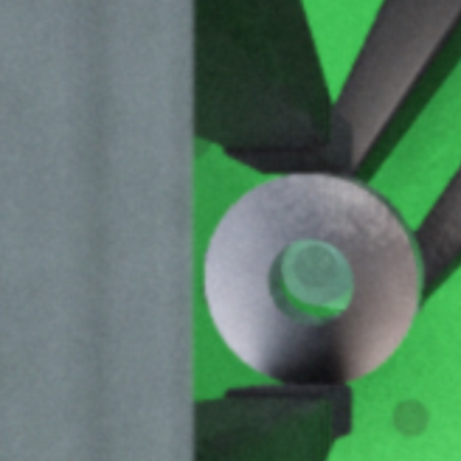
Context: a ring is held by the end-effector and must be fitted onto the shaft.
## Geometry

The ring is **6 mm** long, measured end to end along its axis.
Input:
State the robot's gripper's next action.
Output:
Swing the ring's back end 11° toward the top of the picture, pivoting on its leading end. Move the ring 1.6 mm to the left and 1.4 mm toward the top of the picture. Then push it straight on.
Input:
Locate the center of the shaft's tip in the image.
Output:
(315, 266)
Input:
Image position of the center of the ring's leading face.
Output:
(320, 275)
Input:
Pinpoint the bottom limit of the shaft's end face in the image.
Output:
(315, 288)
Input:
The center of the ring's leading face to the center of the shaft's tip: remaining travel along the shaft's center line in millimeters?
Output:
Can't tell exactly from nearly end-on: about 0 to 16 mm. A side view would help.
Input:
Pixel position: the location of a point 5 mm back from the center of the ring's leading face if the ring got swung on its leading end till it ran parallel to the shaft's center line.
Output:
(312, 273)
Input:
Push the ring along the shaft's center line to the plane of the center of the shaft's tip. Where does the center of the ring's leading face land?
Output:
(328, 277)
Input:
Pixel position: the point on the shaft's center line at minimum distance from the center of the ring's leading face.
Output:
(307, 263)
